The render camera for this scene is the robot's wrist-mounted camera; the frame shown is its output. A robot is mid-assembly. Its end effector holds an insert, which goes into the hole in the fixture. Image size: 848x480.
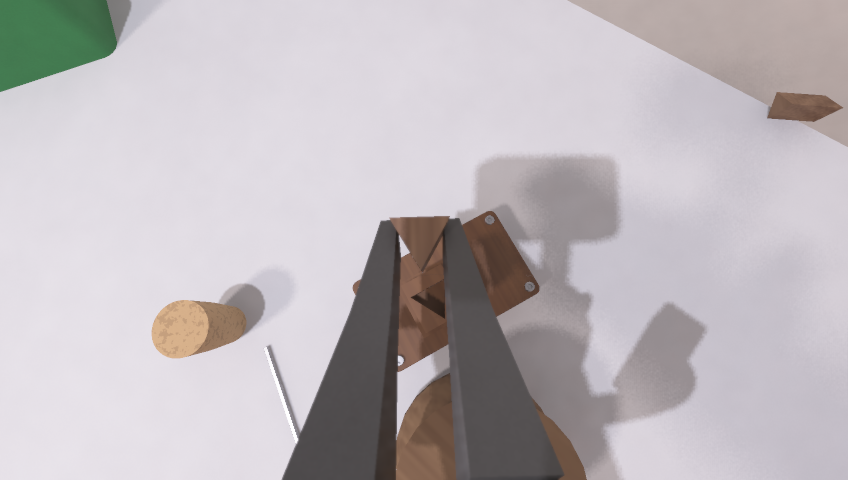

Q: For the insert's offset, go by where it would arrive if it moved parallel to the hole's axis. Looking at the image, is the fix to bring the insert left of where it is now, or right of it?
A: The fix is to bring it right.

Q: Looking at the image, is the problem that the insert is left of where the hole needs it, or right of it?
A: It's left of it.

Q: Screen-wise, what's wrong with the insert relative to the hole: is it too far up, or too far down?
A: It's too far up on the screen.

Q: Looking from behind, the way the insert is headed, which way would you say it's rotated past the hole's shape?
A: Clockwise.

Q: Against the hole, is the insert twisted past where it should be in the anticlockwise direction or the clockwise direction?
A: clockwise

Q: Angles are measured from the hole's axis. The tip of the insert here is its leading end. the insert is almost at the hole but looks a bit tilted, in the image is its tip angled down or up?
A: its tip is angled up.
